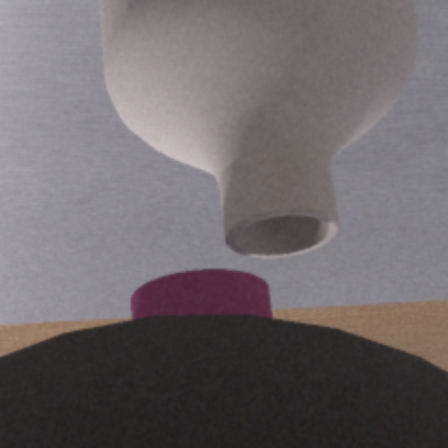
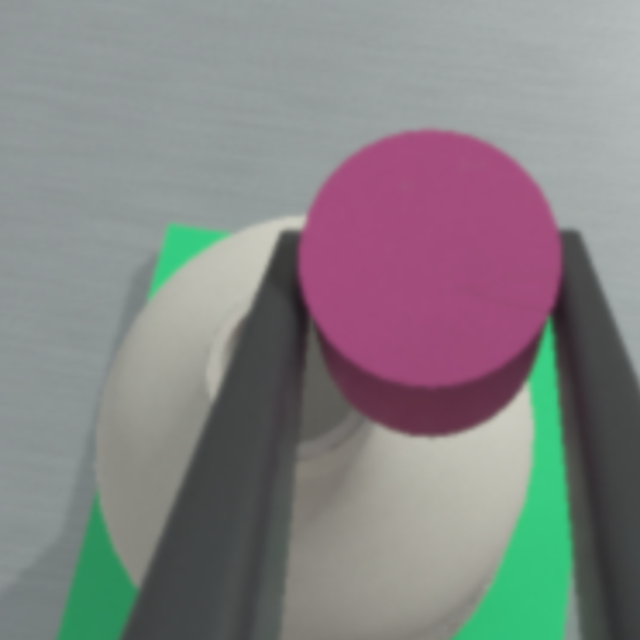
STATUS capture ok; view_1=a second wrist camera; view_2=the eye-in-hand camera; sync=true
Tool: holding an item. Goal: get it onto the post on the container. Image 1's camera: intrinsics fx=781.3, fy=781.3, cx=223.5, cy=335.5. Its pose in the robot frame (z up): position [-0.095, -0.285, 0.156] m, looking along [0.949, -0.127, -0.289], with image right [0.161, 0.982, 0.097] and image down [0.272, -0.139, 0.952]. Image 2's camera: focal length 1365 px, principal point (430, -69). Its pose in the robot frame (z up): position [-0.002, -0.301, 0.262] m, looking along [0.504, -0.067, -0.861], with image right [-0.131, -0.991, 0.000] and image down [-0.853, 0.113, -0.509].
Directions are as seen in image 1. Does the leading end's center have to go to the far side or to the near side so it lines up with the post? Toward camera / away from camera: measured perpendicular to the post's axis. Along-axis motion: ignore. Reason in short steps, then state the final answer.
Image 1: leading end at (200, 294), post at (282, 236)
Image 2: leading end at (430, 320), post at (293, 367)
Let g be the gap along the axis, d the offset away from image 1's camera, and s the offset to the right in image 1
s ≈ -16.1 mm
In image 1 it looks 8.4 mm out along the axis: 0.92 g + 0.4 d + 0.02 s = 8.4
In image 2 it looks -1.2 mm out along the axis: 0.24 g + 0.9 d + 0.35 s = -1.2
Solving: g = 8.3 mm, d = 2.7 mm
So: near side
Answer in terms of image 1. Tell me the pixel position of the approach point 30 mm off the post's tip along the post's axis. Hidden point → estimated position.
(303, 396)
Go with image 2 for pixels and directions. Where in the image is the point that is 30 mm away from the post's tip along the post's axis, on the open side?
(266, 295)
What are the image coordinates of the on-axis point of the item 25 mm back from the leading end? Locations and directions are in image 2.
(430, 252)
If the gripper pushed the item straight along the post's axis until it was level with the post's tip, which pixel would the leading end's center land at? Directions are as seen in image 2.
(430, 339)
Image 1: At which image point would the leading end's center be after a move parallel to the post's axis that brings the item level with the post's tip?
(196, 252)
